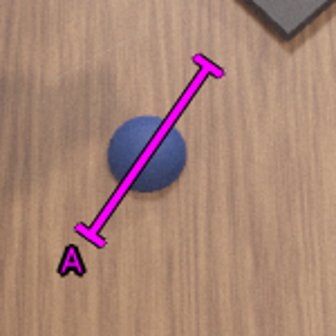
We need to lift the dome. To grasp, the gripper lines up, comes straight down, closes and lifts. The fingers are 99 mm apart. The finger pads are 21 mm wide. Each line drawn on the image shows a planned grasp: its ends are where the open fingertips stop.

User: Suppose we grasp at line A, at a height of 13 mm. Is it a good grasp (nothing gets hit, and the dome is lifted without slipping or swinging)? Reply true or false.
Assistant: false
